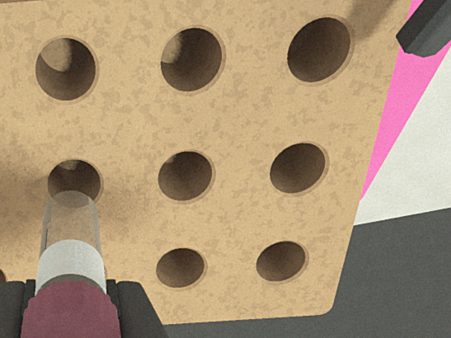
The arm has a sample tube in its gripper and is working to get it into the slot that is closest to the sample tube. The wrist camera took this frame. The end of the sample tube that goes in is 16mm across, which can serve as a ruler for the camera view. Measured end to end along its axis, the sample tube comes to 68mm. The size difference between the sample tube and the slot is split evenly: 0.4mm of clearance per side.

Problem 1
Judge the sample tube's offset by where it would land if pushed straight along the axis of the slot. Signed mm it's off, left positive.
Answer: 1.2 mm
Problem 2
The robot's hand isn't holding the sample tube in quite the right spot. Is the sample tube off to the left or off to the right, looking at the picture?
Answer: It's off to the left.
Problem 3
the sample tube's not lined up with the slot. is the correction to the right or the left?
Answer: to the right
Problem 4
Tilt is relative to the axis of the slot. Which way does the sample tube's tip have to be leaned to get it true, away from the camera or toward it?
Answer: Toward
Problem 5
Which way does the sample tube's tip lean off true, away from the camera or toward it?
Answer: Away
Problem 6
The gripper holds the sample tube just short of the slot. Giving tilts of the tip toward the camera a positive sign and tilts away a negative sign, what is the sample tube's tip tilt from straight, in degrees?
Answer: -6.0°
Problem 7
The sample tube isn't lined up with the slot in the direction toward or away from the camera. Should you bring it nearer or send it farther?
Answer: Nearer
